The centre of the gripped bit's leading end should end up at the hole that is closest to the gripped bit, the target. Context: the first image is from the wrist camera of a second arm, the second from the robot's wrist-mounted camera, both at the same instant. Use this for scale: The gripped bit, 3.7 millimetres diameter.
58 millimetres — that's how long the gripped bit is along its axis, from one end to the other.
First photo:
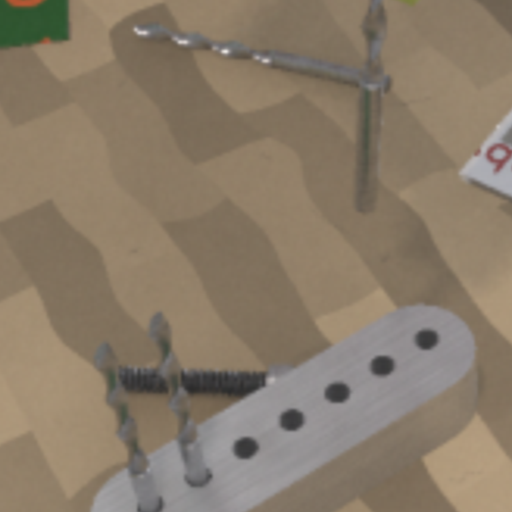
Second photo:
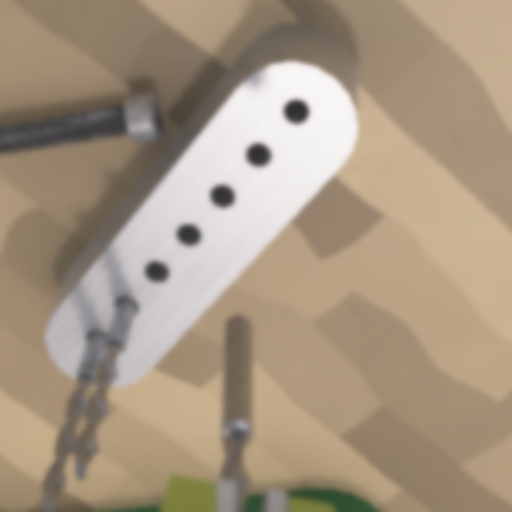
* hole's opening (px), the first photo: [382, 365]
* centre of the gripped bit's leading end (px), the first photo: [365, 206]
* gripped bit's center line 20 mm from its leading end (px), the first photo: [369, 109]
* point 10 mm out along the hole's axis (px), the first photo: [378, 331]
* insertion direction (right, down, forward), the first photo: [0.06, 0.57, 0.82]
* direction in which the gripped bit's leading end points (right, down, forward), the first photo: [-0.06, 0.63, 0.77]
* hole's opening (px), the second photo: [258, 155]
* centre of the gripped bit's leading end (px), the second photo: [238, 325]
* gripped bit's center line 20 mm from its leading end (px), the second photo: [237, 408]
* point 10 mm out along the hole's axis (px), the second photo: [253, 186]
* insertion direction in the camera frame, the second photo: [0.05, -0.69, 0.72]
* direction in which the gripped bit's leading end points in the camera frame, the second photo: [-0.04, -0.61, 0.79]
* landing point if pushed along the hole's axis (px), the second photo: [263, 163]
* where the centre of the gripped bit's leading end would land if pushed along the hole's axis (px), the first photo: [384, 373]

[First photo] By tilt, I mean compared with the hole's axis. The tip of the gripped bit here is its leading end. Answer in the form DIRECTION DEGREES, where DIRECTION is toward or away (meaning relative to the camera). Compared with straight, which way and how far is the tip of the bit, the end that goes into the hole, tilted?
toward 4

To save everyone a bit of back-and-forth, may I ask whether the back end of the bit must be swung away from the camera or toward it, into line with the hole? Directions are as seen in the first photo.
Toward

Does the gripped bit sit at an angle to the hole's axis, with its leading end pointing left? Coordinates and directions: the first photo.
yes

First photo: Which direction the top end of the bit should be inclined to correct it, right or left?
It should be inclined to the left.

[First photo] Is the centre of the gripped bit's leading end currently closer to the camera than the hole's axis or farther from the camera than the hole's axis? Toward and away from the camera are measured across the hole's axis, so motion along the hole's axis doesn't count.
closer

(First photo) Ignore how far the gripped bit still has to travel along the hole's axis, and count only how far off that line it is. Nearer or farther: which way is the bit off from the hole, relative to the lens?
Nearer

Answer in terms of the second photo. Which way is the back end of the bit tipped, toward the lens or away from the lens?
Toward the lens

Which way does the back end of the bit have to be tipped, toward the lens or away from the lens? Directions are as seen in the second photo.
Away from the lens
